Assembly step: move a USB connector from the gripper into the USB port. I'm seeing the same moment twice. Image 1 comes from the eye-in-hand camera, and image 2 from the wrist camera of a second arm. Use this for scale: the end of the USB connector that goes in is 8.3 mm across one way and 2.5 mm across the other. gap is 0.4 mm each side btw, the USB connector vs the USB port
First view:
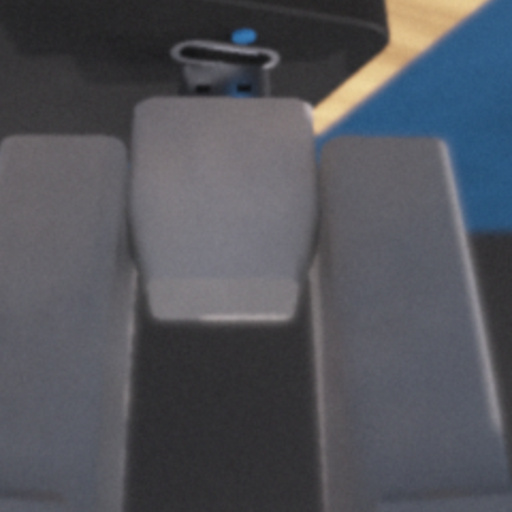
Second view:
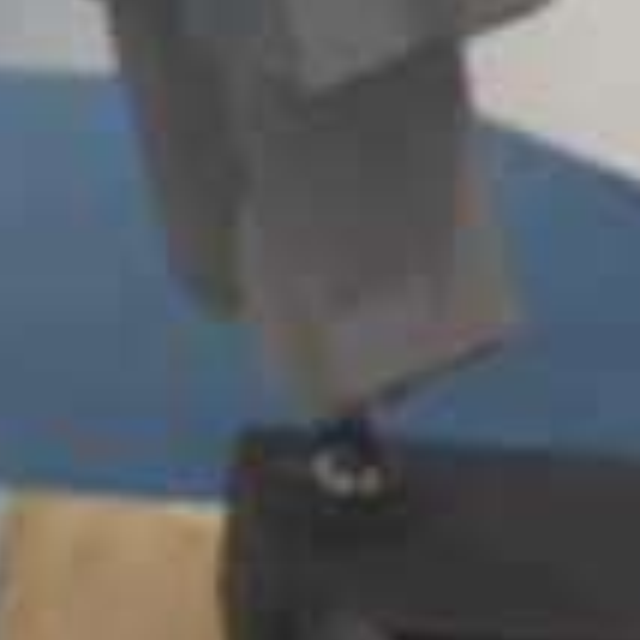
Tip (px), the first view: (223,73)
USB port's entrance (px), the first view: (225,55)
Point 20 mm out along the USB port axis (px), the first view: (235,267)
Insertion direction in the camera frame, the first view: [-0.05, -0.94, 0.34]
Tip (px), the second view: (351,456)
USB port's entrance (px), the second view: (346,474)
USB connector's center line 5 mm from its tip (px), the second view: (339,406)
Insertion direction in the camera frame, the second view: [-0.07, 0.94, 0.34]
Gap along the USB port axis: 2 mm
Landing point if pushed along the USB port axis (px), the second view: (348,475)
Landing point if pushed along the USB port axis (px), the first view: (223,56)
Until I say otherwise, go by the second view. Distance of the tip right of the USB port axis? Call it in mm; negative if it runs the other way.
0
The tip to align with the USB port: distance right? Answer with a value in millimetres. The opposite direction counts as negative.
0
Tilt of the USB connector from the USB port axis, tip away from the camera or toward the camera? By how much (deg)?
Away, 13°
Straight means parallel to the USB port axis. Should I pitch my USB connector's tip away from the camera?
No.
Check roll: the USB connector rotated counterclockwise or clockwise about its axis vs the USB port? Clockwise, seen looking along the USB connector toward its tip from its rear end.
Counterclockwise
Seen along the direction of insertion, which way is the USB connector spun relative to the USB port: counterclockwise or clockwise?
It's spun counterclockwise.
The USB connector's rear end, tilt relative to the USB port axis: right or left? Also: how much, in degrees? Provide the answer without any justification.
Left, 18°
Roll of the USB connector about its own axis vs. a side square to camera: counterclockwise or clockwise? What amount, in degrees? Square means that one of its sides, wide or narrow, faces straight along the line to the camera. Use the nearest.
Hard to tell from this view: somewhere between 15° counterclockwise and 44° counterclockwise. A closer look or another angle would help.
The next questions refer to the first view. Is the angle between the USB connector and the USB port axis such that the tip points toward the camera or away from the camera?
Away
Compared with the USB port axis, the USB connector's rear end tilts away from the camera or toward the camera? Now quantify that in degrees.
Toward, 22°
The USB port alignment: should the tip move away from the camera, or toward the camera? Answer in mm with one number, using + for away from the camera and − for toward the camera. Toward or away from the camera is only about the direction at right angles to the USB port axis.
0
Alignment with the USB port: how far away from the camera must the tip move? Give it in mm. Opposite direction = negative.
0
